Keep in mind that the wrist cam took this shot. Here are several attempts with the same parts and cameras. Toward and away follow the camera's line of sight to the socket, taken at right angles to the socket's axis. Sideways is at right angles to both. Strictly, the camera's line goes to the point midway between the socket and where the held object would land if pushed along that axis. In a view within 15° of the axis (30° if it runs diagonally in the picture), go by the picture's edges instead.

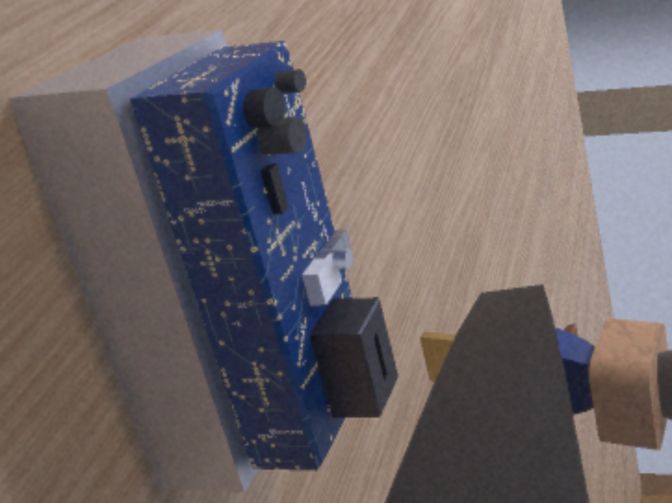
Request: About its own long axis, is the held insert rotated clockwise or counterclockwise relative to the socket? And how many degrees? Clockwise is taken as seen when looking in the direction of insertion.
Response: clockwise, 1 degree
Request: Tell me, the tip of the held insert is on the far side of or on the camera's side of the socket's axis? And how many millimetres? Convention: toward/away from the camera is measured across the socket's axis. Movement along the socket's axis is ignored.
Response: far side, 0.1 mm
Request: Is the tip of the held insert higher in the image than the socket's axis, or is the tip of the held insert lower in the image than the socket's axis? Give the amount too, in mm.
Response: 0.0 mm
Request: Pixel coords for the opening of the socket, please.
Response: [380, 356]
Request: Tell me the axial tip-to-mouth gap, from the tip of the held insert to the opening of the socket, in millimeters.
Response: 9.8 mm

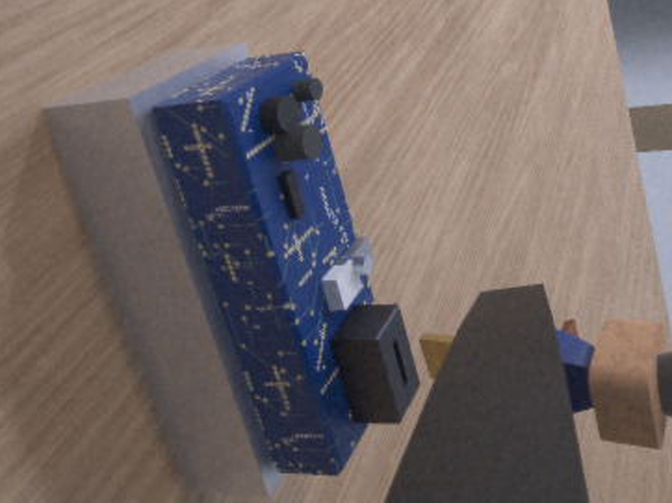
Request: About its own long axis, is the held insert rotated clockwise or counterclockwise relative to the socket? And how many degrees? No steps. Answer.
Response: counterclockwise, 6 degrees
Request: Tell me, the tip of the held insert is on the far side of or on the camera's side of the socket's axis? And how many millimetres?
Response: camera's side, 1.8 mm
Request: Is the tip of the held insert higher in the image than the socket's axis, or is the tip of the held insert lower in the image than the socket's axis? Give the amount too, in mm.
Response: higher, 1.4 mm
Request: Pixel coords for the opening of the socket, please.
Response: [400, 363]
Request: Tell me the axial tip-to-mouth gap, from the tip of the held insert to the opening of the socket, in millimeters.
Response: 6.5 mm

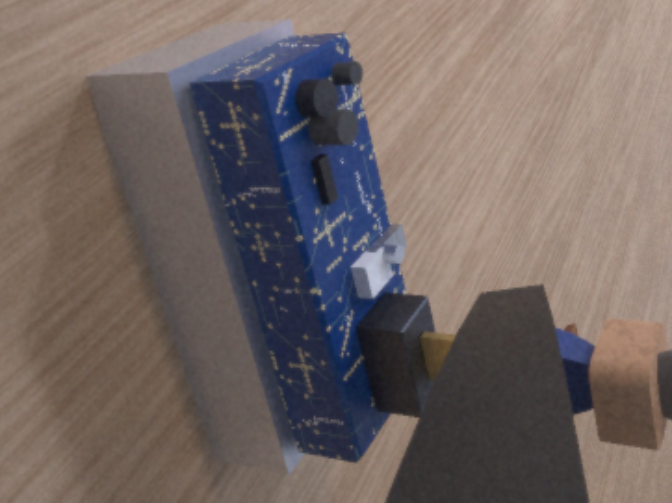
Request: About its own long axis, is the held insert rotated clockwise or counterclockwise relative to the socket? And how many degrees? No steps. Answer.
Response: 0 degrees
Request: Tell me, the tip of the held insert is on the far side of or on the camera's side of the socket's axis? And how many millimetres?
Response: 0.0 mm
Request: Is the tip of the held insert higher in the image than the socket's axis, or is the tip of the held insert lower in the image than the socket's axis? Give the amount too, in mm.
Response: 0.0 mm
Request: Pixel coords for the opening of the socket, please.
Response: [425, 356]
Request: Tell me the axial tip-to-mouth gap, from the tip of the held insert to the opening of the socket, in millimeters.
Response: 0.1 mm

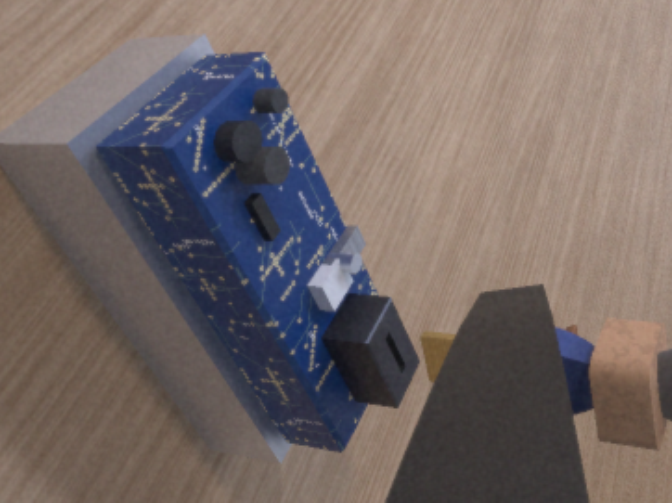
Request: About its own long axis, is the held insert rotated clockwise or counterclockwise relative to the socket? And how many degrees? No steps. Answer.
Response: clockwise, 16 degrees
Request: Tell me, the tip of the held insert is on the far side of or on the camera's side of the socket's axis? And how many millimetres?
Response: 0.0 mm
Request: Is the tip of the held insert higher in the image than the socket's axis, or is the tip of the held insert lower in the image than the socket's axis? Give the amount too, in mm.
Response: higher, 0.1 mm
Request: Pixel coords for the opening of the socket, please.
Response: [395, 352]
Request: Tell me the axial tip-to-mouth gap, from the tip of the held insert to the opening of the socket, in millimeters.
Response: 7.1 mm

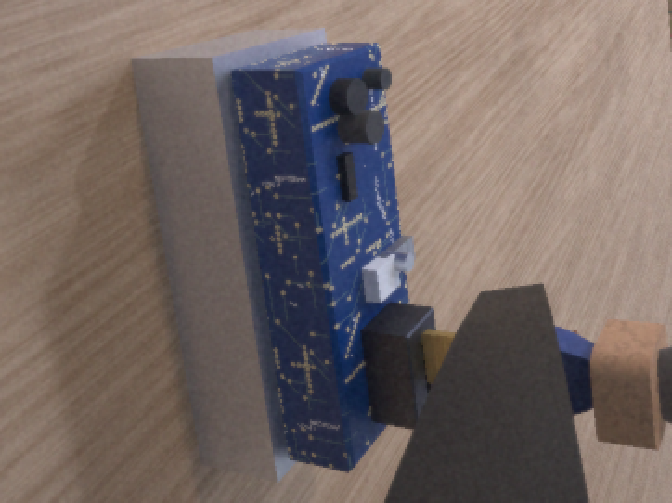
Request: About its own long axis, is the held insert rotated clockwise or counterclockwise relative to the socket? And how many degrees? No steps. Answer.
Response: clockwise, 2 degrees
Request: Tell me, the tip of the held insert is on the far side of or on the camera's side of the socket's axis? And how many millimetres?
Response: camera's side, 1.7 mm
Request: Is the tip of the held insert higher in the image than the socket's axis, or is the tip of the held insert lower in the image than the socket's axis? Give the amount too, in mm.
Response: higher, 2.1 mm
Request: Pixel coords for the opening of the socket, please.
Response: [426, 367]
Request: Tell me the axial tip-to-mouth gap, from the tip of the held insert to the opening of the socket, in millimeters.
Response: 0.3 mm

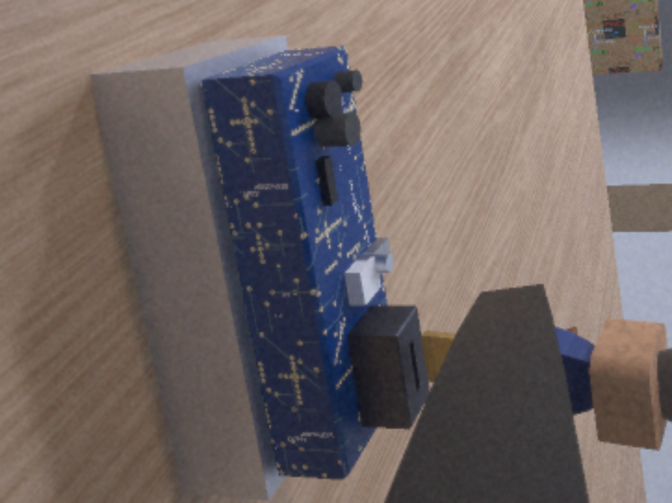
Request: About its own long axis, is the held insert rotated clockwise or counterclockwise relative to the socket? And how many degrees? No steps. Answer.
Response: counterclockwise, 2 degrees
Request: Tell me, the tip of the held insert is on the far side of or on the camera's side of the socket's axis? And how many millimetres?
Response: camera's side, 1.3 mm
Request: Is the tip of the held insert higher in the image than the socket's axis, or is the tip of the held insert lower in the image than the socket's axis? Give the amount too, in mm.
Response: higher, 1.9 mm
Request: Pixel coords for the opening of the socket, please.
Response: [414, 365]
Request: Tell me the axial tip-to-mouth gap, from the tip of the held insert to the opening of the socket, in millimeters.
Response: 2.9 mm
